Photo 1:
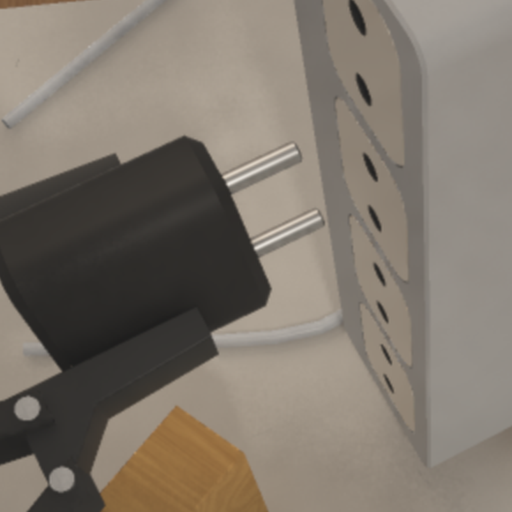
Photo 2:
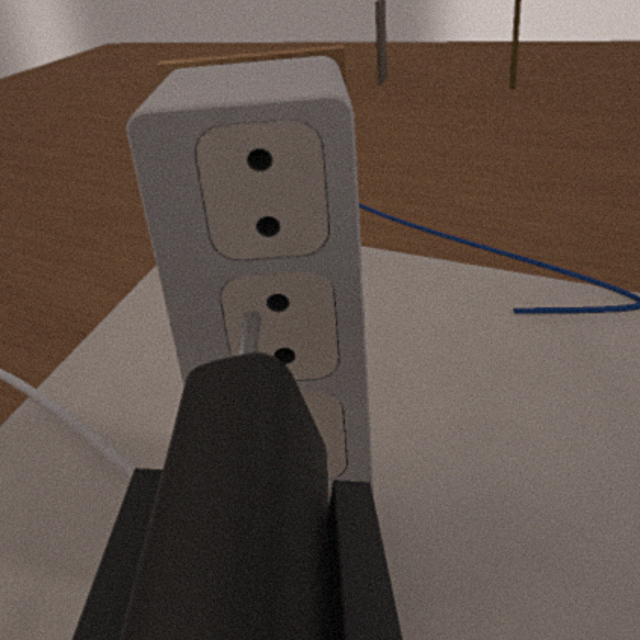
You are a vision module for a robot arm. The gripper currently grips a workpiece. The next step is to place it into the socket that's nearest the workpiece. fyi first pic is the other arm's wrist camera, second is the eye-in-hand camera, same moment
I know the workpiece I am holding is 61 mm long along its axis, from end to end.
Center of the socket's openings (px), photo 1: (372, 193)
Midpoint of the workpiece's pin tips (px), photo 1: (310, 184)
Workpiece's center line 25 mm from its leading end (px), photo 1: (197, 237)
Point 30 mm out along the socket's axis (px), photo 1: (243, 254)
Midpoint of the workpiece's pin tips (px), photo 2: (265, 342)
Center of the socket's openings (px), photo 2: (281, 330)
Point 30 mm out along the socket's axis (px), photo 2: (277, 440)
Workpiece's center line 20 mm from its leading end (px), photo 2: (257, 426)
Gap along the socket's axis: 12.2 mm
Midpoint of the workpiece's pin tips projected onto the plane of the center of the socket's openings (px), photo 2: (268, 305)
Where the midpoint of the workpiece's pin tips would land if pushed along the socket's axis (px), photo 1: (364, 159)
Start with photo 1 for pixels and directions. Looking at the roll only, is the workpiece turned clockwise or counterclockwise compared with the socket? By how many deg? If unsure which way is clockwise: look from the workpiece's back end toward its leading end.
13° counterclockwise
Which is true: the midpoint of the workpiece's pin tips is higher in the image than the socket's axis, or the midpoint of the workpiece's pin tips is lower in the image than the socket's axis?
Higher
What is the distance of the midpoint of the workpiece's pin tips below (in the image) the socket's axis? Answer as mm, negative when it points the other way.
-6.9
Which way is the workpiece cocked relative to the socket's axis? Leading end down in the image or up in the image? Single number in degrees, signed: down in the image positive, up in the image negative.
-1
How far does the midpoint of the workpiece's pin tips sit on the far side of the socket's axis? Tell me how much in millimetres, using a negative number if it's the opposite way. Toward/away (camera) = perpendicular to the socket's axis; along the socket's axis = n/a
-5.9
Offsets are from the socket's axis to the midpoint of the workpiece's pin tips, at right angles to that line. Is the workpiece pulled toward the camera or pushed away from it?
pulled
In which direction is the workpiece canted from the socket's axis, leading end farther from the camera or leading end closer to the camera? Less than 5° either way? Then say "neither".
neither
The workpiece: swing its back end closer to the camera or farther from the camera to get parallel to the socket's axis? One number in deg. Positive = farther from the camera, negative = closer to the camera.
-4
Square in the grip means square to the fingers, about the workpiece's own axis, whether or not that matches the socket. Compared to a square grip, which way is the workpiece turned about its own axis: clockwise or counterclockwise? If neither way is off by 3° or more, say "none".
Counterclockwise
